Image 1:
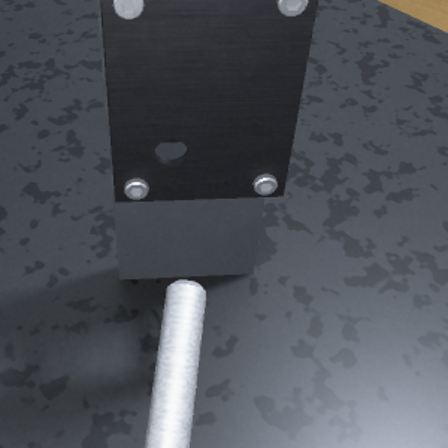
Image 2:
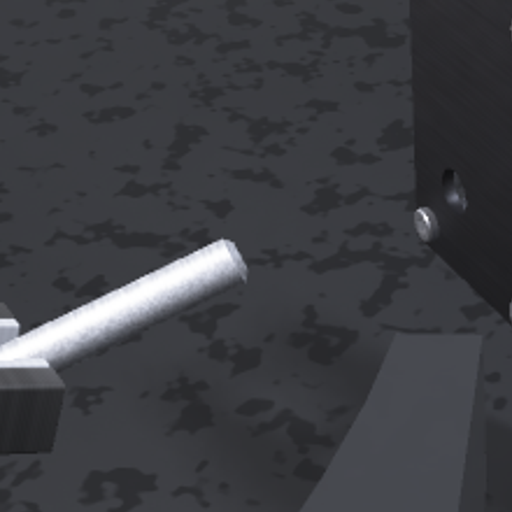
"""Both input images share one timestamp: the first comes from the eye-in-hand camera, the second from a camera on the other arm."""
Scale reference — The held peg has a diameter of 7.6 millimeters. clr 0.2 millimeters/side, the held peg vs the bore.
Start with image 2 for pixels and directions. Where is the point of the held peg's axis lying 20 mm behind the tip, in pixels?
(124, 313)

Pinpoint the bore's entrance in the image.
(454, 191)

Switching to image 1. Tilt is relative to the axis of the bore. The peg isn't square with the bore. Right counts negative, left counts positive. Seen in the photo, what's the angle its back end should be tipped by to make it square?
-12.0°

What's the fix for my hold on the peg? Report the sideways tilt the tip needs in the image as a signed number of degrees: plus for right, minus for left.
-12.0°

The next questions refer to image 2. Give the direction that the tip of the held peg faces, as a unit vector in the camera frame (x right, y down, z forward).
[0.89, -0.45, 0.08]

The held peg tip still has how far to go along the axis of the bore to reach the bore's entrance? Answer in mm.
39 mm

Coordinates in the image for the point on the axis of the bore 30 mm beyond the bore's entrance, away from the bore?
(290, 240)

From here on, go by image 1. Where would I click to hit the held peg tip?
(187, 284)

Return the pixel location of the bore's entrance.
(171, 152)

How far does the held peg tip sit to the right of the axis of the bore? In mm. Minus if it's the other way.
1

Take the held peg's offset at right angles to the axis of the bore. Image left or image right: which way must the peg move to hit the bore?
Image left

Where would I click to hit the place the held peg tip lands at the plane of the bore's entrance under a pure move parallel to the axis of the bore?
(174, 152)

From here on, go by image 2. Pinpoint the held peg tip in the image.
(240, 257)

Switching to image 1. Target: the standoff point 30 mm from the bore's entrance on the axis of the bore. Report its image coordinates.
(179, 250)

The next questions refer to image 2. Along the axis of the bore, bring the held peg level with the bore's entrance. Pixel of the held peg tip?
(456, 193)

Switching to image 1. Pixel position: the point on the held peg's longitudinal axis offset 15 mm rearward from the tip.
(177, 364)

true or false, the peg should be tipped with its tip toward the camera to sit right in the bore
false
